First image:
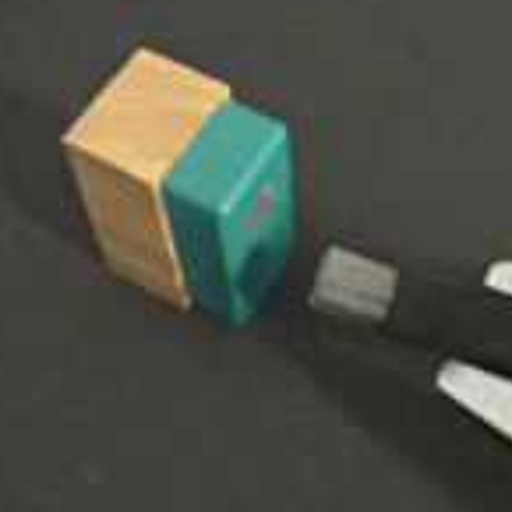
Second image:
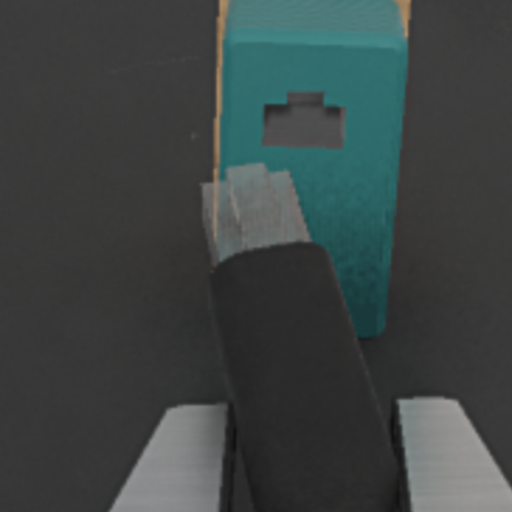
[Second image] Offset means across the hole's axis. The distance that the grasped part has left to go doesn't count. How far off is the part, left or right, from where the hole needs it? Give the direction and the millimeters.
8 mm left
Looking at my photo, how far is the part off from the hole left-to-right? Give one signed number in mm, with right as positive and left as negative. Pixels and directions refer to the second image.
-8 mm
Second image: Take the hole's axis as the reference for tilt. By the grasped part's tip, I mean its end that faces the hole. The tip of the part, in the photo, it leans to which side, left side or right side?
left
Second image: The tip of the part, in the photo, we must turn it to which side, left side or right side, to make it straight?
right
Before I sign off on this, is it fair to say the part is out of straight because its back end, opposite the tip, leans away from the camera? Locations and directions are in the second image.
Yes
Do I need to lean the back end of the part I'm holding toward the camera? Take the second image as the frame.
Yes.
